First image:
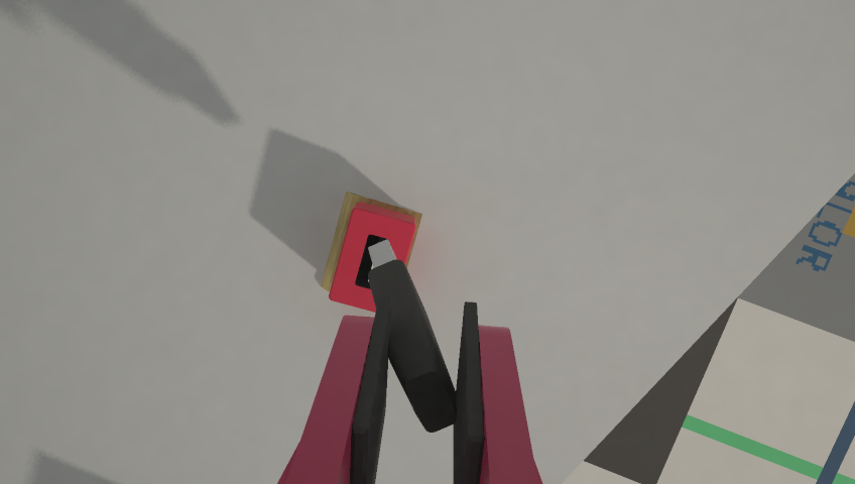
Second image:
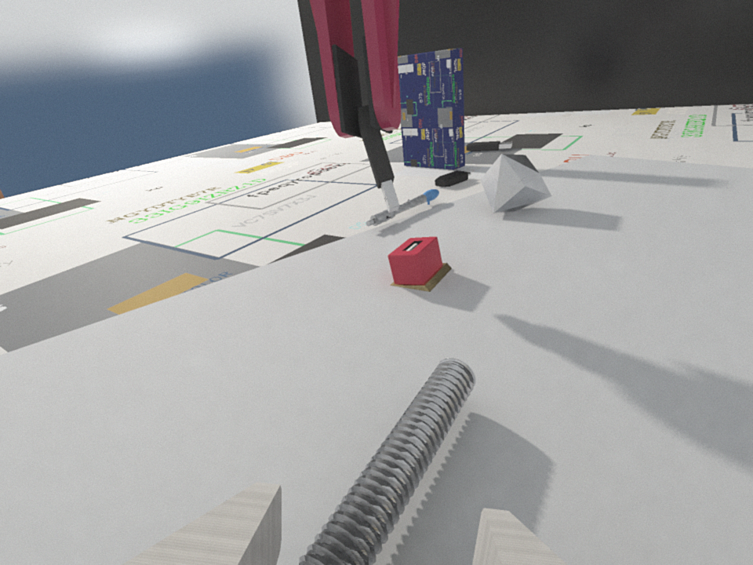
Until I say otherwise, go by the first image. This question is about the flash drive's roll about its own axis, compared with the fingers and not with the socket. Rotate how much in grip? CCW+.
-24°

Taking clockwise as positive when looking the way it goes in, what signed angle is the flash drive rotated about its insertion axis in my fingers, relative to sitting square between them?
-24°

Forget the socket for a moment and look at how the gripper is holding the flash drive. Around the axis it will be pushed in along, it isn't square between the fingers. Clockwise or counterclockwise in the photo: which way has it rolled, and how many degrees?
counterclockwise, 24 degrees

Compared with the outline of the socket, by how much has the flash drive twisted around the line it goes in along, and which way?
Anticlockwise, 38°.

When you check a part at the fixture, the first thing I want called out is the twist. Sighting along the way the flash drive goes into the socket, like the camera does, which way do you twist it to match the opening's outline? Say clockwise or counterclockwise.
clockwise

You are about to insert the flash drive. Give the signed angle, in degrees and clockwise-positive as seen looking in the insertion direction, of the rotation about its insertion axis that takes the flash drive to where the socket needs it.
+38°

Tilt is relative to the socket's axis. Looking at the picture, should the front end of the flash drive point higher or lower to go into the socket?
lower

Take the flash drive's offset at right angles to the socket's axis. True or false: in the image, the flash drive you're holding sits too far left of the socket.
False

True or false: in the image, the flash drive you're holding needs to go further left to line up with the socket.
True

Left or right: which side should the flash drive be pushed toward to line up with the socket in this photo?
left

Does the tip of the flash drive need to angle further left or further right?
Further right

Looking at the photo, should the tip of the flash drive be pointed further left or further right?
It should be pointed further right.

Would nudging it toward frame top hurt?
Yes

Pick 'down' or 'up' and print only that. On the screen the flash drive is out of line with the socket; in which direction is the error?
up
